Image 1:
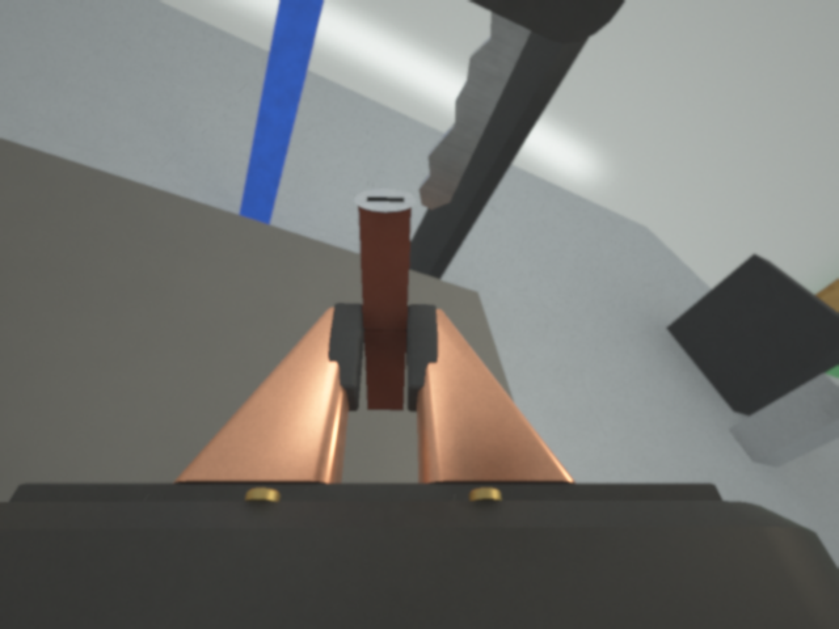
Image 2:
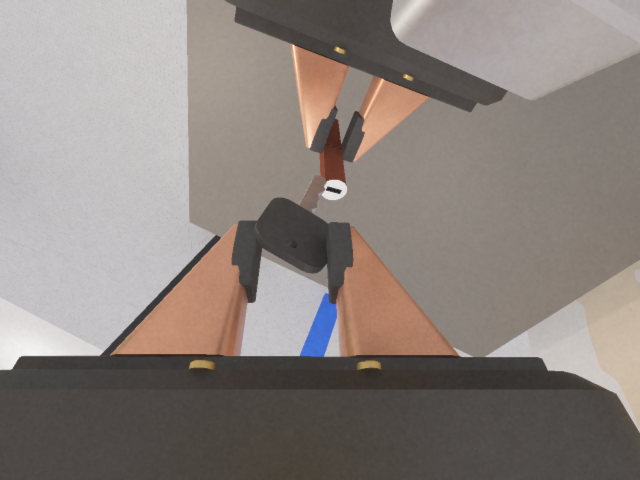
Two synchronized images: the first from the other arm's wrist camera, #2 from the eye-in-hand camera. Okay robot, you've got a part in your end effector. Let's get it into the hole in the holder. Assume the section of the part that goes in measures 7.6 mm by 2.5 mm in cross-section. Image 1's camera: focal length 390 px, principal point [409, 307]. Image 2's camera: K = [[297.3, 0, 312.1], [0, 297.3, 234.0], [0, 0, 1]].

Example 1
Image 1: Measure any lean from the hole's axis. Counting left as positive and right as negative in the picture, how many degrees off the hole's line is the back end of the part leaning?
-17°
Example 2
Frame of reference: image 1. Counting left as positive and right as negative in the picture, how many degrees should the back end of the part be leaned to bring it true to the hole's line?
17°
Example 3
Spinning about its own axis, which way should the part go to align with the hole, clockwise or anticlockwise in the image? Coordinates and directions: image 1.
It should go anticlockwise.
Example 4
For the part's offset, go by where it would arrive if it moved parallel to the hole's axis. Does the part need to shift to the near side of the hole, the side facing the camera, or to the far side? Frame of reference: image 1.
far
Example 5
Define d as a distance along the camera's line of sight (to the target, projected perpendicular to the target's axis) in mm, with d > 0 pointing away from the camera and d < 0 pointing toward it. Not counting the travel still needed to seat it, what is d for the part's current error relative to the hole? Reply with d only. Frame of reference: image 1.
-6
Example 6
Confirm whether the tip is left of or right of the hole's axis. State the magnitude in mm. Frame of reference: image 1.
9 mm right
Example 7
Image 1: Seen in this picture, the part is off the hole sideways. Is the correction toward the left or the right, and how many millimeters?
Toward the left, 9 mm
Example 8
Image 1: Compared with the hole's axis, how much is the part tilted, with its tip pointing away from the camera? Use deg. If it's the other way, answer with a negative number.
+10
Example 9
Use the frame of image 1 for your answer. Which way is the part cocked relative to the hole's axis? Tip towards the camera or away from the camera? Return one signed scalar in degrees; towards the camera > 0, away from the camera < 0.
-10
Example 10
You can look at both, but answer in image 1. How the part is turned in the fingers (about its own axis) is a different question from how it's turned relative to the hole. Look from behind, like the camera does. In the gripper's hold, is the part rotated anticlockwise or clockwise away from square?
It's rotated clockwise by 27 degrees.
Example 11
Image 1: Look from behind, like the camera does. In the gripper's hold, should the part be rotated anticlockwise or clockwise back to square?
It should be rotated anticlockwise by 27 degrees.
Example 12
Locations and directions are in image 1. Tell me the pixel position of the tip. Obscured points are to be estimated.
[427, 204]
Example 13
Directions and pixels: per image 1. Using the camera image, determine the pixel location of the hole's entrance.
[385, 199]
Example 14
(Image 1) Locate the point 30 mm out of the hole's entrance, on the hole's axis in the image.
[385, 33]
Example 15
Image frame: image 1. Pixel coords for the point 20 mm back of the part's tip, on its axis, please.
[469, 107]
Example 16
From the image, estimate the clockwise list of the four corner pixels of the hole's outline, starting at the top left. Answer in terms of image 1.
[367, 196], [404, 197], [404, 202], [366, 201]
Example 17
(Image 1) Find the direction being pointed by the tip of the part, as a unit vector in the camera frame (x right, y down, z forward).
[-0.33, 0.66, 0.68]
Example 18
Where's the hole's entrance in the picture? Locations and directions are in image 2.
[333, 190]
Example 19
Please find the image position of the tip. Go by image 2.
[321, 179]
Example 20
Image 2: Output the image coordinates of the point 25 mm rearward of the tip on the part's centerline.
[310, 203]
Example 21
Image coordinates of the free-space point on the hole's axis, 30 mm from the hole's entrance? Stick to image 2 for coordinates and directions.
[337, 235]
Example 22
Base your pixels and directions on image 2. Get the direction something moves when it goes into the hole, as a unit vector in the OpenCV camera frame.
[-0.01, -0.77, 0.64]
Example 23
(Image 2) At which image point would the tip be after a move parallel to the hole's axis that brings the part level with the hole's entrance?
[321, 177]
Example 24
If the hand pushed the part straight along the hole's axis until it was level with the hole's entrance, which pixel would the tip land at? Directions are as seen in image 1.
[427, 210]
